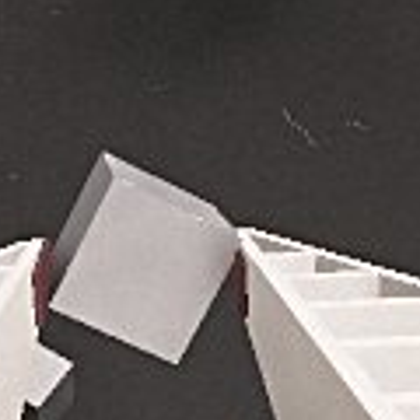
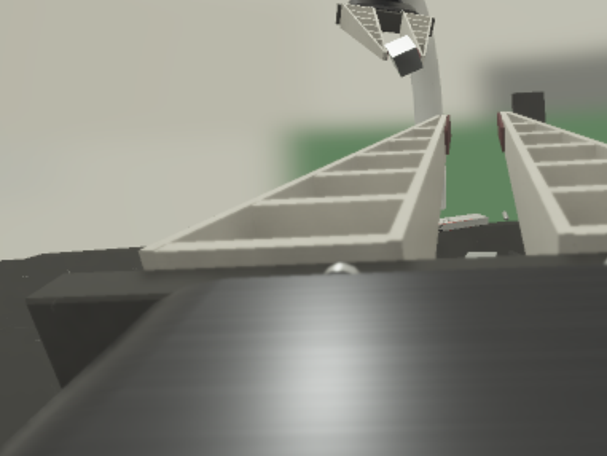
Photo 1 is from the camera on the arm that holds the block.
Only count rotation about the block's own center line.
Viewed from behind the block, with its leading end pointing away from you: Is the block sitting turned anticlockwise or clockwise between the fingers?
Clockwise
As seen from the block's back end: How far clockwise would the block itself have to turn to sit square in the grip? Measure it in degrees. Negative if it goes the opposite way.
-30
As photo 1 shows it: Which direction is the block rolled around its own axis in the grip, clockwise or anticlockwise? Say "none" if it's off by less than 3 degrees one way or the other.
Clockwise
